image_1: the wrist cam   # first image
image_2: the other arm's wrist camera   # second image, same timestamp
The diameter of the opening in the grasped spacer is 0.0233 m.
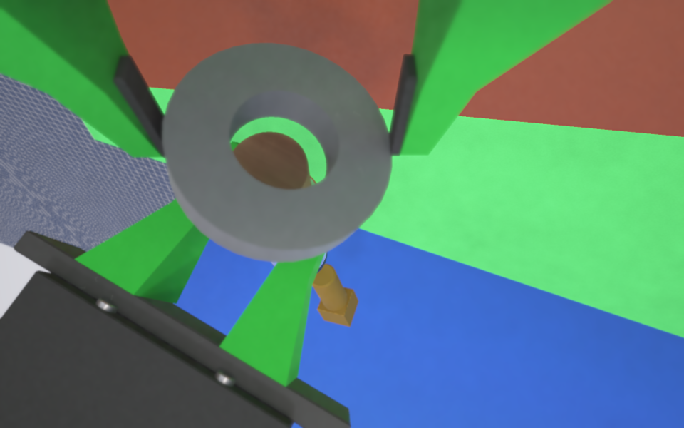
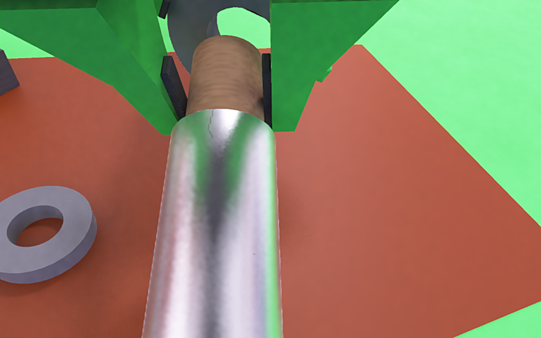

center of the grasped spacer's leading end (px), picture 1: x=278, y=160
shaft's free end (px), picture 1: x=267, y=167
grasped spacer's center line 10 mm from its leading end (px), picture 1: x=285, y=140
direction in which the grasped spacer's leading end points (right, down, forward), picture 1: [-0.29, 0.32, 0.90]
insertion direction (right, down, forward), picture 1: [-0.01, 0.31, 0.95]
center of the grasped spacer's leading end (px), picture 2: x=242, y=45
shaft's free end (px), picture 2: x=228, y=63
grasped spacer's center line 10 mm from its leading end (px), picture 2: x=250, y=28
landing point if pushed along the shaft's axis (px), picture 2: x=242, y=64
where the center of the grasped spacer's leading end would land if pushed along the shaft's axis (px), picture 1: x=282, y=174
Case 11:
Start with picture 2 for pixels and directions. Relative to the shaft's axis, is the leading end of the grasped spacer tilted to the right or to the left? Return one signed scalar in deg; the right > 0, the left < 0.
-14
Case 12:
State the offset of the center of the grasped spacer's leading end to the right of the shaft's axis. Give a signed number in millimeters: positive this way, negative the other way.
+4
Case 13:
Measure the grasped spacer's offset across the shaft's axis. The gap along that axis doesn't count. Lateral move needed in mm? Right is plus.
-4 mm
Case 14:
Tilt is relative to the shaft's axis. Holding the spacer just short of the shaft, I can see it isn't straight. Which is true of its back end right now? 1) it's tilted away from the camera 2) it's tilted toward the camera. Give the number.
1
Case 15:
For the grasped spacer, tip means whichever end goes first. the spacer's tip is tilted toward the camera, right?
yes
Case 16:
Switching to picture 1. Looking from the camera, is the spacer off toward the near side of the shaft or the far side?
Near side
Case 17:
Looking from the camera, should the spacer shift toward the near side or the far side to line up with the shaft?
Far side
